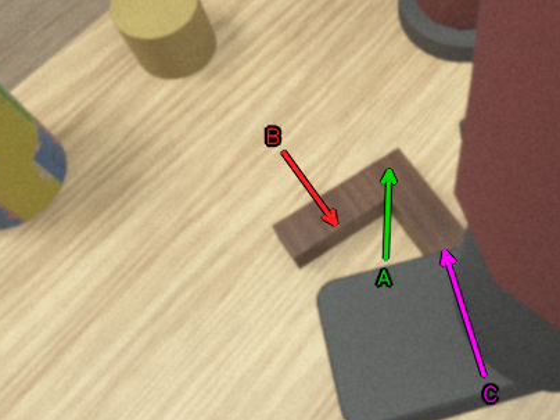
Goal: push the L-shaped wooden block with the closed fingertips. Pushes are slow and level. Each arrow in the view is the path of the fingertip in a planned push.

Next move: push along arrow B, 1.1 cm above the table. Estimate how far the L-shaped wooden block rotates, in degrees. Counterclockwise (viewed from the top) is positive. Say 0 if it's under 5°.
11
